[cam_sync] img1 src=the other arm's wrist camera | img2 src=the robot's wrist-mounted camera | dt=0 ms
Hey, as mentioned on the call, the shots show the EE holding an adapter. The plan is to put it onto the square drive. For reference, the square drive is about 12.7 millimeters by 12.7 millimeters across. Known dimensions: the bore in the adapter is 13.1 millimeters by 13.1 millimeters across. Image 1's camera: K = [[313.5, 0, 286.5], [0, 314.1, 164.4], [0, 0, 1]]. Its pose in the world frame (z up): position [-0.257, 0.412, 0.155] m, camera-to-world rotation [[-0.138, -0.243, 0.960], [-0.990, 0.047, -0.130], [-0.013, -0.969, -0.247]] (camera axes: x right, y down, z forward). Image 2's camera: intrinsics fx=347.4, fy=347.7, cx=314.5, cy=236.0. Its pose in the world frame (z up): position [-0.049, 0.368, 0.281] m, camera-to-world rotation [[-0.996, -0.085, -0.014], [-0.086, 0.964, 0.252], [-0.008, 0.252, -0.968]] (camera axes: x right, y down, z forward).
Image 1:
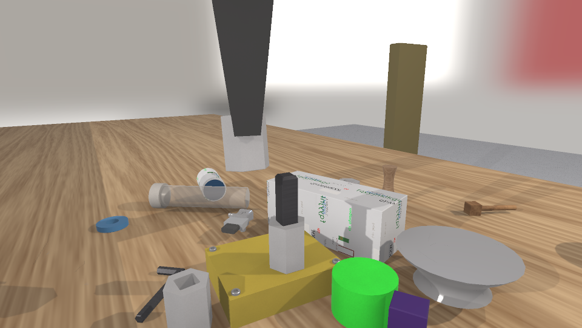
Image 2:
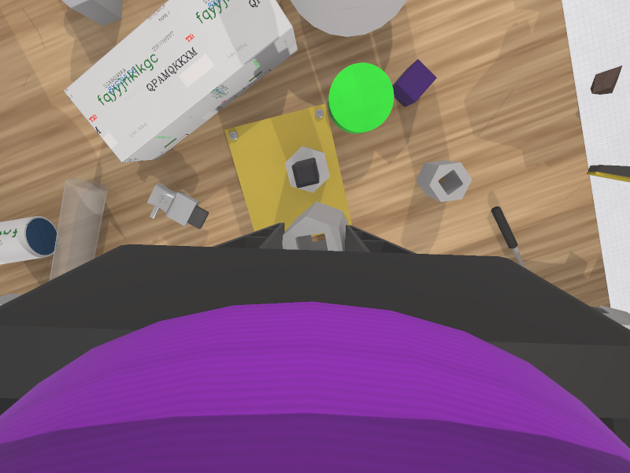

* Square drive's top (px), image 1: [286, 174]
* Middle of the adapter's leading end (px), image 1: [248, 168]
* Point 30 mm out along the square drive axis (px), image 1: [285, 132]
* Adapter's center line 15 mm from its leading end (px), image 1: [246, 145]
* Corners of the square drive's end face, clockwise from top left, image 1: [276, 173], [289, 171], [296, 175], [282, 177]
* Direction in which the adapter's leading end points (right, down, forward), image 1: [0.07, 0.99, 0.13]
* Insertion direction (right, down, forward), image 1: [0.01, 0.97, 0.25]
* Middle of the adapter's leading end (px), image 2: [322, 228]
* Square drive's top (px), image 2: [305, 174]
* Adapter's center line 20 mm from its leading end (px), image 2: [317, 239]
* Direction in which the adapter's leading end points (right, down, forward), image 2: [0.14, -0.28, 0.95]
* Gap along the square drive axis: 8.7 mm
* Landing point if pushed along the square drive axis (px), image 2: [321, 225]
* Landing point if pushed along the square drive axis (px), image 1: [248, 181]
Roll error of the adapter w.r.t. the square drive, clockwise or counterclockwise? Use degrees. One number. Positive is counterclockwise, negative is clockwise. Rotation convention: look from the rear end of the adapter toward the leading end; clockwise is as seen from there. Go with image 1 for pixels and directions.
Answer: -3
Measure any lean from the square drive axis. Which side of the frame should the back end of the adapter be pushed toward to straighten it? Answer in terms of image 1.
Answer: Right
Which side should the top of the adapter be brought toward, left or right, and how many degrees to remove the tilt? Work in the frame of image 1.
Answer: Right, 3°
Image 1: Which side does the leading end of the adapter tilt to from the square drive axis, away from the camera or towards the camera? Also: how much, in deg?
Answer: 7° towards
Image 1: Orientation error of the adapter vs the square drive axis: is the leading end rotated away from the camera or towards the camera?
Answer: Towards
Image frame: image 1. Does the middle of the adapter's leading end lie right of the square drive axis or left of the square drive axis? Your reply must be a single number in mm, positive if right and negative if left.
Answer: -25.8
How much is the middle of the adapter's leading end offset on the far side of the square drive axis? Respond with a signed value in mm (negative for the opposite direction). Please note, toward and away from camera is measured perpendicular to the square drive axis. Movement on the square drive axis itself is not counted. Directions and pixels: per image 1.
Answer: -13.1
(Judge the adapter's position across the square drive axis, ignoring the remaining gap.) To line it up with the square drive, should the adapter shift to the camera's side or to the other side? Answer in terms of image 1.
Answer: the other side
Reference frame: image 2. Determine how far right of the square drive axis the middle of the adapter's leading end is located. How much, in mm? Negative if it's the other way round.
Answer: +8.9
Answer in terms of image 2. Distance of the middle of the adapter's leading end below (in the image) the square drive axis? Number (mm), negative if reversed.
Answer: +27.6
